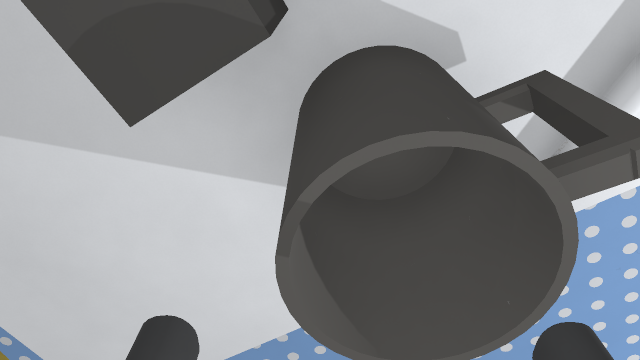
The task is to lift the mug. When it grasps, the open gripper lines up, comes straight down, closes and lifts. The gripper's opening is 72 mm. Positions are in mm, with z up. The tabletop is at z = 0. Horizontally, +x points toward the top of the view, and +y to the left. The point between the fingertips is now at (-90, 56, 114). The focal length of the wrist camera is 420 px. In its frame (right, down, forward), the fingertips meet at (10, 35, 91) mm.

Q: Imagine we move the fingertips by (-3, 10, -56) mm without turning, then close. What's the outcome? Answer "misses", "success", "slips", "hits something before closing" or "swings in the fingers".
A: success
